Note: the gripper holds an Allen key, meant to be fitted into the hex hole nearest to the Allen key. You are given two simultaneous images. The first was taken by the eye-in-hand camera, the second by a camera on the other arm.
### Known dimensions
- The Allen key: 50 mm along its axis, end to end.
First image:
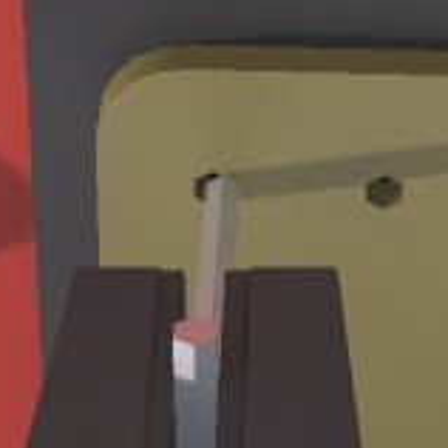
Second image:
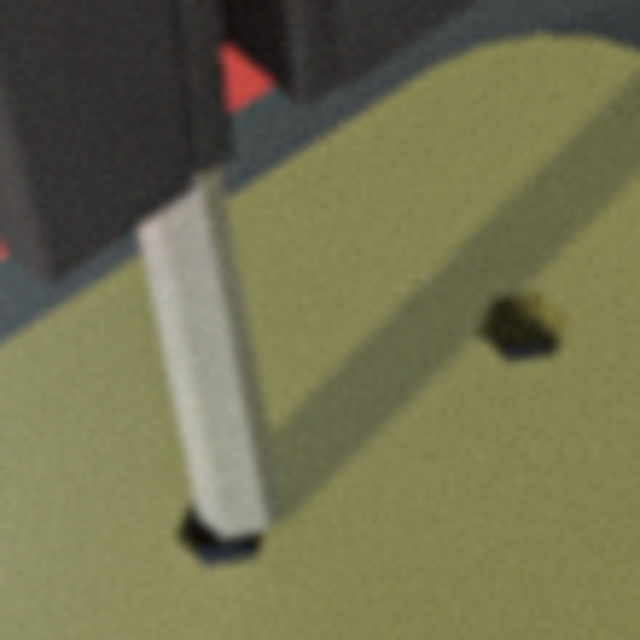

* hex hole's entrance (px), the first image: [212, 188]
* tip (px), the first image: [223, 190]
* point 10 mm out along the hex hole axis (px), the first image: [208, 250]
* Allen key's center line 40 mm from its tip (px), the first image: [204, 433]
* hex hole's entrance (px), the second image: [223, 528]
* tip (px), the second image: [241, 508]
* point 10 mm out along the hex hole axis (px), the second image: [213, 403]
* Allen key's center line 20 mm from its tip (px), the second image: [183, 219]
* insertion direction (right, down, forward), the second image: [0.01, 0.63, 0.78]
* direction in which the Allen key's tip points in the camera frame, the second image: [0.10, 0.70, 0.71]
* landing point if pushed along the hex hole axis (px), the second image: [241, 513]
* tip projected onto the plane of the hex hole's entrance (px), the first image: [223, 188]
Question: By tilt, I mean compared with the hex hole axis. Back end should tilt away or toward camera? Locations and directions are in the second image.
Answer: toward
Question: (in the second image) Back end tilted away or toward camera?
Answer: away
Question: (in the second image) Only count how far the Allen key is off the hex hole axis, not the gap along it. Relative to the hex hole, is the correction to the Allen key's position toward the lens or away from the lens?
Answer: Toward the lens
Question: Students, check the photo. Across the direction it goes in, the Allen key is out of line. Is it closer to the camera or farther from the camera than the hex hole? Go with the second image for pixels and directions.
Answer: Farther
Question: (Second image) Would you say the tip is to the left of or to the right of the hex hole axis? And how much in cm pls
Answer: right, 0.09 cm
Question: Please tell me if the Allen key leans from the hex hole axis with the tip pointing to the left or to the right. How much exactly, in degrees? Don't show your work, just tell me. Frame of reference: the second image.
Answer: right, 4 deg
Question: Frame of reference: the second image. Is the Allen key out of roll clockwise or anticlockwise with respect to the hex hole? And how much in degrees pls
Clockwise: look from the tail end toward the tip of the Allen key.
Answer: anticlockwise, 2 deg
